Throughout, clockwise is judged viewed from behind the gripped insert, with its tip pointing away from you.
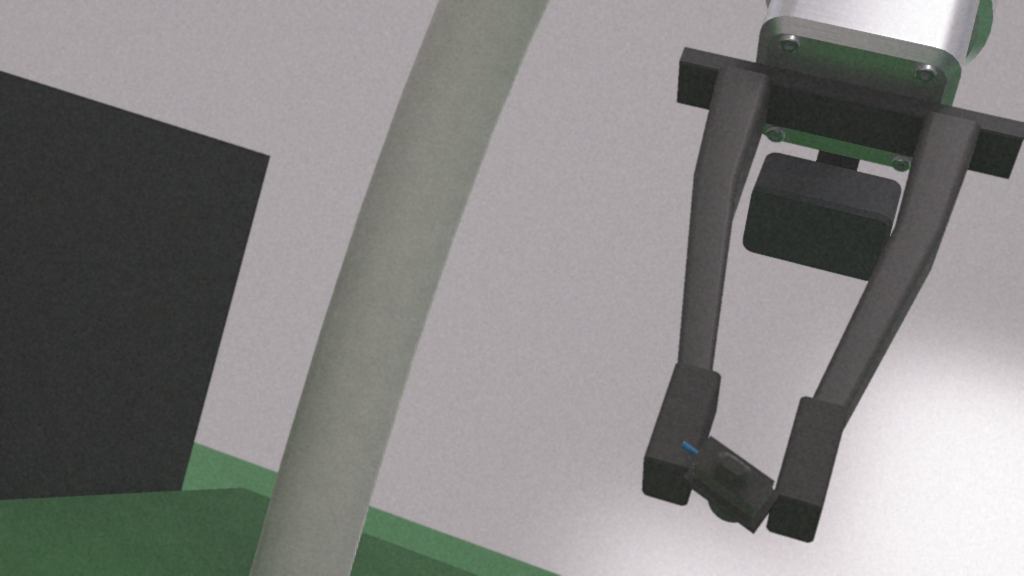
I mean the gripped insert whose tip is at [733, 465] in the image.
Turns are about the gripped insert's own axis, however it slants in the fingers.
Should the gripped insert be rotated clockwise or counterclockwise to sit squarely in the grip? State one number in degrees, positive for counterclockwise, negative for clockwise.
-20
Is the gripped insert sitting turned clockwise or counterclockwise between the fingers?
Counterclockwise
